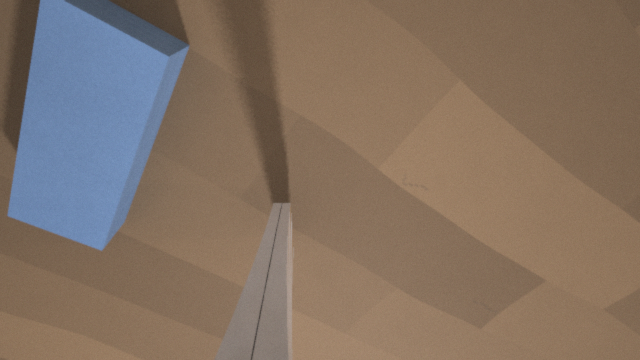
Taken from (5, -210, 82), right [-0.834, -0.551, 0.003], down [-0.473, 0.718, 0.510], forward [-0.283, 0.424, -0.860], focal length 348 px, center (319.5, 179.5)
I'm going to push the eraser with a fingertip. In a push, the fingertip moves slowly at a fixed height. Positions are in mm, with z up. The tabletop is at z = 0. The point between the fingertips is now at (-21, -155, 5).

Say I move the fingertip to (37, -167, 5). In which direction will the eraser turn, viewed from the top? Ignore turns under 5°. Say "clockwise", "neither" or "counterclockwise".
counterclockwise

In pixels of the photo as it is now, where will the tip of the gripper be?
(85, 70)

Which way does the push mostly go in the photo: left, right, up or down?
left

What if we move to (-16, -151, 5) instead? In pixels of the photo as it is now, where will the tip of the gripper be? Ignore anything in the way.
(265, 227)

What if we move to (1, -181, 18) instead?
(252, 129)

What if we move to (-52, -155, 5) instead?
(375, 271)

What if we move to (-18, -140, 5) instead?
(251, 254)
